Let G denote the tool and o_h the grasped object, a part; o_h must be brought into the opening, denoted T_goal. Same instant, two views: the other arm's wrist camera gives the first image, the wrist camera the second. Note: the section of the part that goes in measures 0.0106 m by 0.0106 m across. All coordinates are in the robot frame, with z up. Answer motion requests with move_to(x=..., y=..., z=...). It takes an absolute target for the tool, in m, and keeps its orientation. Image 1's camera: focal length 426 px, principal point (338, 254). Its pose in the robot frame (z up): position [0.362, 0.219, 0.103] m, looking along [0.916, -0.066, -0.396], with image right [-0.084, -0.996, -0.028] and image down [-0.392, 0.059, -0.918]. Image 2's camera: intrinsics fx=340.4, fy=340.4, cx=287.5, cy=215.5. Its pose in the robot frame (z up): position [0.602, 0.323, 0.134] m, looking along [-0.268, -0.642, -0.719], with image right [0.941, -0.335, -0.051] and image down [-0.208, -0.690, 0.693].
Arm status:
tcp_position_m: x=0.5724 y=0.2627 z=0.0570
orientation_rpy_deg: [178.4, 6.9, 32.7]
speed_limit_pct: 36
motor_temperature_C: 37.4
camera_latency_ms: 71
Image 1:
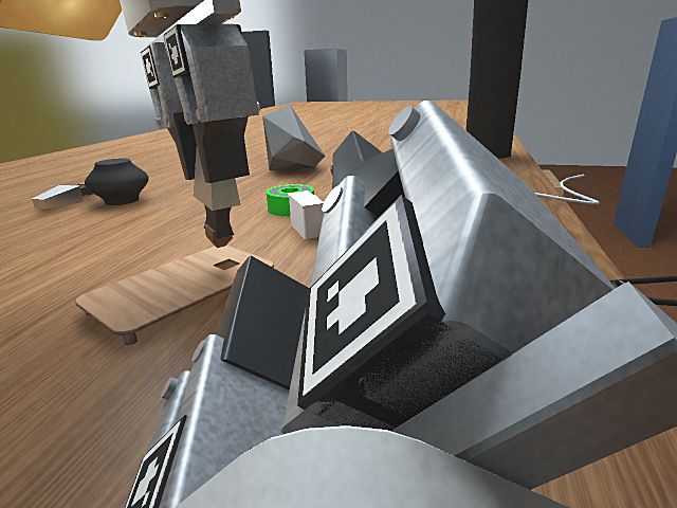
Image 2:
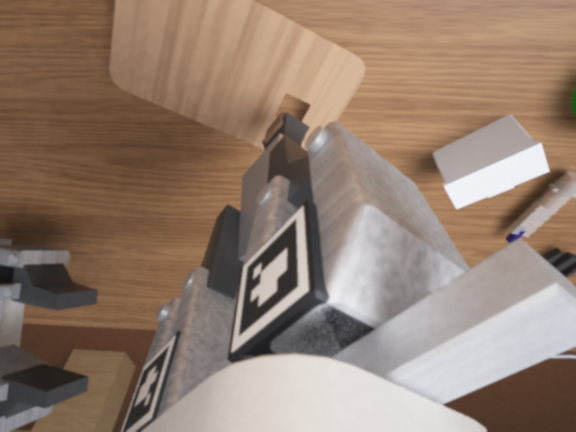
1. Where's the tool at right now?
x=0.5724 y=0.2627 z=0.0570
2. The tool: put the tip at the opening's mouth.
move_to(x=0.5731, y=0.2606, z=0.0454)
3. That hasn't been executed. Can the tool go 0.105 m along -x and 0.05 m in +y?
move_to(x=0.4674, y=0.3127, z=0.0570)
